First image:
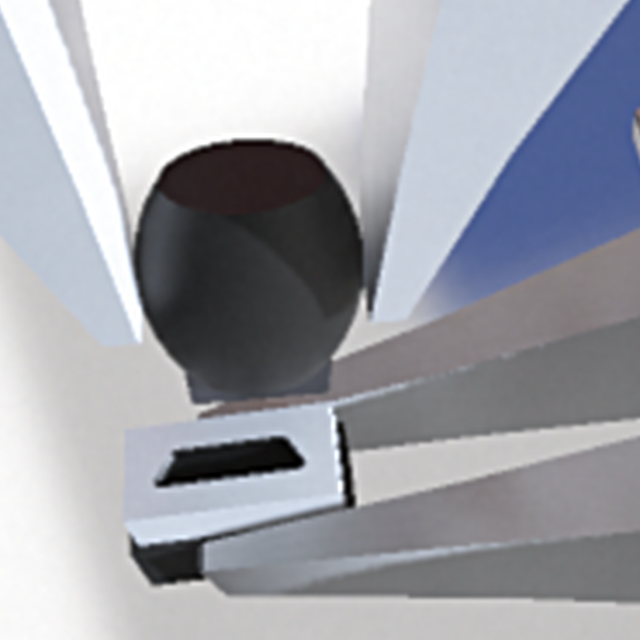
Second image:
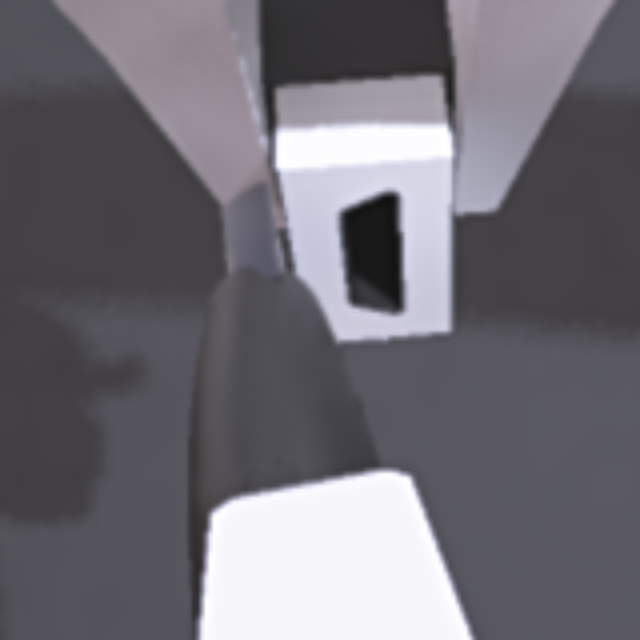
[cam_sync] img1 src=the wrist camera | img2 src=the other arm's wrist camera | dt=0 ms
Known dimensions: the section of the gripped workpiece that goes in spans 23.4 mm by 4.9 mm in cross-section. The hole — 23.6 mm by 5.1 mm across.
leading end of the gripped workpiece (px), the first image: (260, 386)
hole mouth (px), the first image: (229, 460)
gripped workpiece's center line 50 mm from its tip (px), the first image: (246, 227)
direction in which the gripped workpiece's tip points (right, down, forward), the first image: [-0.01, 0.51, 0.86]
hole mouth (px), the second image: (373, 259)
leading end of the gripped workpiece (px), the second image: (258, 256)
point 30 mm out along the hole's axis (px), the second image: (394, 532)
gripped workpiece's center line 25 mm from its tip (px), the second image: (285, 474)
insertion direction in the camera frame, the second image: [-0.10, -0.80, 0.59]
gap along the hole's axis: 2.5 mm
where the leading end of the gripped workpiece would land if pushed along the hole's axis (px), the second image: (257, 235)
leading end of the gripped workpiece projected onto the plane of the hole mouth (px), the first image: (262, 393)

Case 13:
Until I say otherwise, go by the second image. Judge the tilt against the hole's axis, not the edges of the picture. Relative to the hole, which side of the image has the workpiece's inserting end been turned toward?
Left

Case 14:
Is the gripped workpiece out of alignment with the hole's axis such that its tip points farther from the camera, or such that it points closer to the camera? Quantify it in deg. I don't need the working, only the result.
farther, 7 degrees

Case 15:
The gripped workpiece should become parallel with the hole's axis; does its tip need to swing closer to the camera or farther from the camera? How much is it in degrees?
closer, 7 degrees

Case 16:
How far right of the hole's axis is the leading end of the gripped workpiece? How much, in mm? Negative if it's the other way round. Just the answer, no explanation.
-11.9

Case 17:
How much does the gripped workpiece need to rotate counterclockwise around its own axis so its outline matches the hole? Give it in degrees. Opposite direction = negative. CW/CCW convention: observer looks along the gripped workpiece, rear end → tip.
-1

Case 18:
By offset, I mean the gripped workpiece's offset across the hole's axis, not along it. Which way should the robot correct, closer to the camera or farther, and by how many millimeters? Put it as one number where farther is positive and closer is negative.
+5.7 mm

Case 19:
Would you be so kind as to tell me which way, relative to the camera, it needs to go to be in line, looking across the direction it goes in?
Away from the camera

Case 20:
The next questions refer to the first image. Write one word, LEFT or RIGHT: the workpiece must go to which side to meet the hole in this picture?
LEFT

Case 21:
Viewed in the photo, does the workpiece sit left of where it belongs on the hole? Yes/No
No
